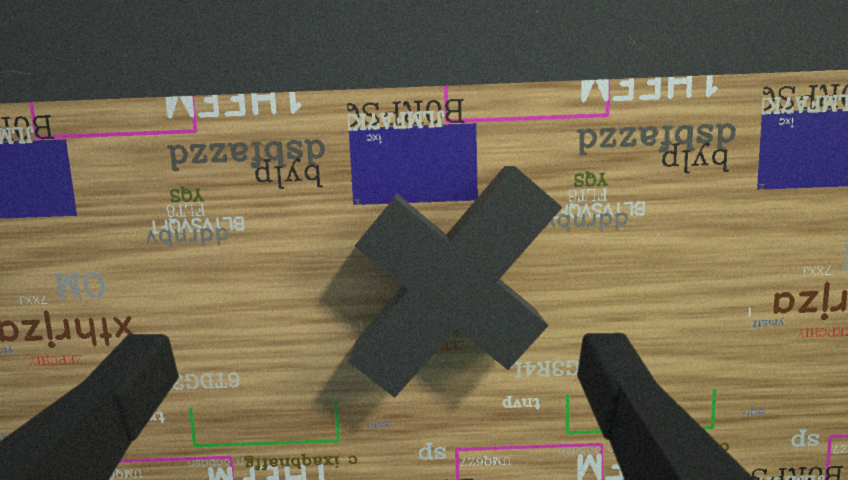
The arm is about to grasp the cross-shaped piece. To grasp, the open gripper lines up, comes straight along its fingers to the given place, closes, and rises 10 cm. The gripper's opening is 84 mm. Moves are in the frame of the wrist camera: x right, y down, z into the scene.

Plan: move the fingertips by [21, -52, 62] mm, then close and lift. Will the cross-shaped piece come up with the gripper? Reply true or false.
false

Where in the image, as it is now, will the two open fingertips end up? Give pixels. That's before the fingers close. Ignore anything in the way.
[330, 158] and [581, 157]
